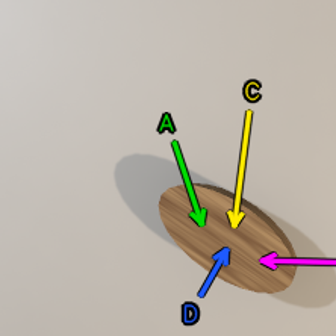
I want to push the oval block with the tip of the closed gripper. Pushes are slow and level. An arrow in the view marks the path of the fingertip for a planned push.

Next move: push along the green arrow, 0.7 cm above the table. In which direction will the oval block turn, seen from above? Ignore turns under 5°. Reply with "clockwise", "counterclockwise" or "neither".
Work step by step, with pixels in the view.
The push goes from (174, 142) to (201, 223).
In the view, it goes mostly down.
The center of mass is at (232, 237).
The push's line passes left of the center of mass.
Pushing down, left of the center of mass, turns it counterclockwise.
Answer: counterclockwise
